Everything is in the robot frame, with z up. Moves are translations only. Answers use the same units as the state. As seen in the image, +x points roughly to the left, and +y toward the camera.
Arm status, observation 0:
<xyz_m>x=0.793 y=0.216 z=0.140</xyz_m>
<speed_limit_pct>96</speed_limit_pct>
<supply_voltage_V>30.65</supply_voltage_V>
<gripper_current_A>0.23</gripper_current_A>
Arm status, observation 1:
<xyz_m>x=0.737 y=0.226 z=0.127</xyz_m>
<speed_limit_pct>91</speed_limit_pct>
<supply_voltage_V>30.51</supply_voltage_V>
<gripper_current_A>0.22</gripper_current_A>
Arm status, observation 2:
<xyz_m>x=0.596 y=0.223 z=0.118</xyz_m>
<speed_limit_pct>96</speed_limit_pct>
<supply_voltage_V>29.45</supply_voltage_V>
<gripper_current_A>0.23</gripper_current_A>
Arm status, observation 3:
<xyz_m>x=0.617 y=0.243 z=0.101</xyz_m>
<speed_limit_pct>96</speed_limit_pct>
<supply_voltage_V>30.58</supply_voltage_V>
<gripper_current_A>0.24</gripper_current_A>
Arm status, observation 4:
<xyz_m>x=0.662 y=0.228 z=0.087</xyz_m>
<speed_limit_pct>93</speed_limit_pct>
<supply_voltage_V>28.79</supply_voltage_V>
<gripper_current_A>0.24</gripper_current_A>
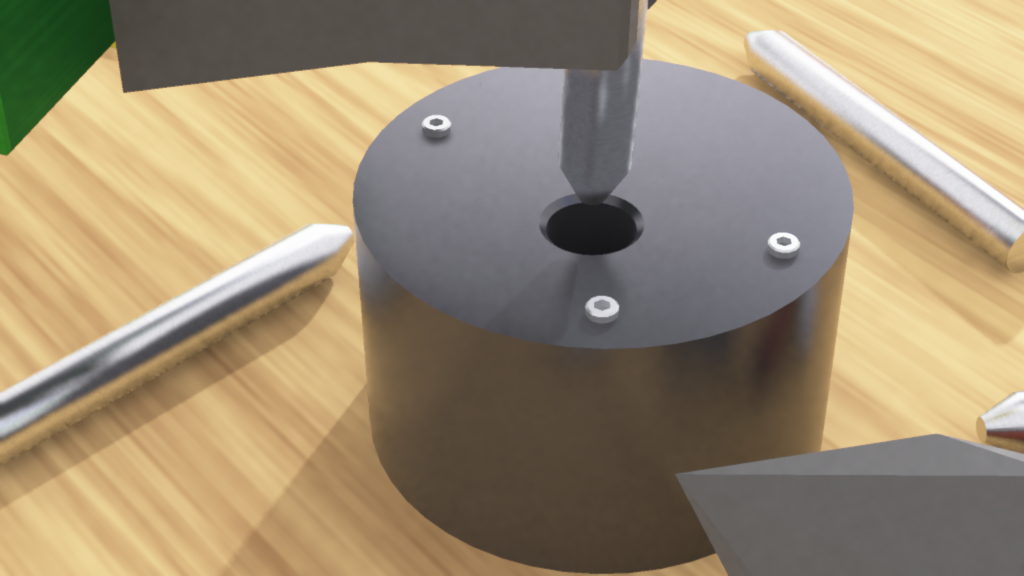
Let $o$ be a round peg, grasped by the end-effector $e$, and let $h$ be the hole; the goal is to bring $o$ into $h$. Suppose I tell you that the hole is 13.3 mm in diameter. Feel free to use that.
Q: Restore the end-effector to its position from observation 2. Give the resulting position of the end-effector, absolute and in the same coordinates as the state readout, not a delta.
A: x=0.596 y=0.223 z=0.118
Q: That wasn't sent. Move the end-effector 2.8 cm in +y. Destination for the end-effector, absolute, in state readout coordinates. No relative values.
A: x=0.662 y=0.256 z=0.087
